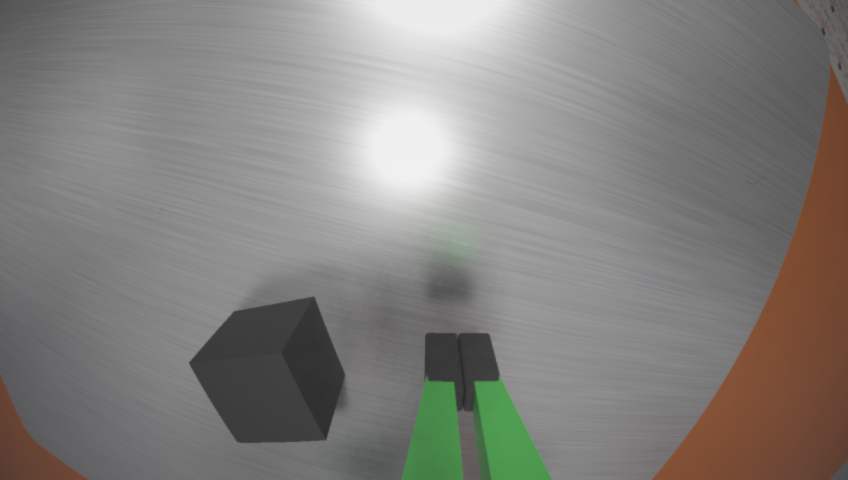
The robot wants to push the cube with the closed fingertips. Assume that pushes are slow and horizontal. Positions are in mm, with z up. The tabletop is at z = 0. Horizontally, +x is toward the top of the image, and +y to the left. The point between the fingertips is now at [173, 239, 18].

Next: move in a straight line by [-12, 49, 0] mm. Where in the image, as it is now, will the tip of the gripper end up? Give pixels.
[305, 368]

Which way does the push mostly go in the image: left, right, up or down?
left

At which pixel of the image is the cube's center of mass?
[273, 371]

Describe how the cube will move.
It slides along with almost no turn.
